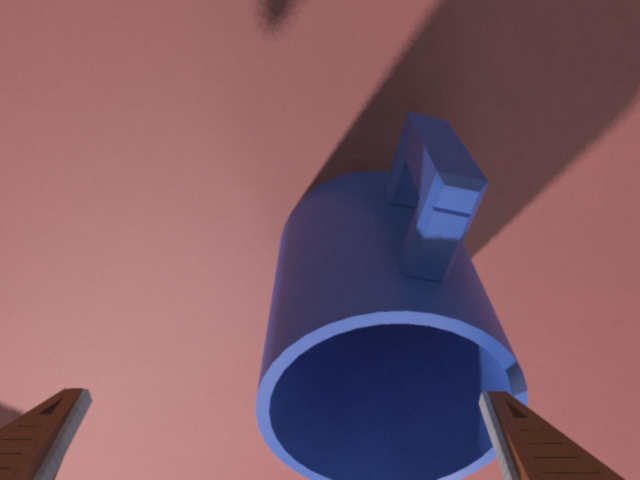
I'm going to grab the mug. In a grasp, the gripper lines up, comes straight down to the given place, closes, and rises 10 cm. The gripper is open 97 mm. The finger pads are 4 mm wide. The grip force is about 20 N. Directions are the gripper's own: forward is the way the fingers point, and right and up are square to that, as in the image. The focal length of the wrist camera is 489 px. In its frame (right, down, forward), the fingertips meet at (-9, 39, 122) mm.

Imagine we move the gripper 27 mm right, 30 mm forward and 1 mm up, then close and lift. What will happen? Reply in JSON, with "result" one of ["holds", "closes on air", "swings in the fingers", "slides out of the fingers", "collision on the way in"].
{"result": "holds"}

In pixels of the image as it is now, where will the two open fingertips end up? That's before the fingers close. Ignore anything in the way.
(219, 315) and (542, 316)
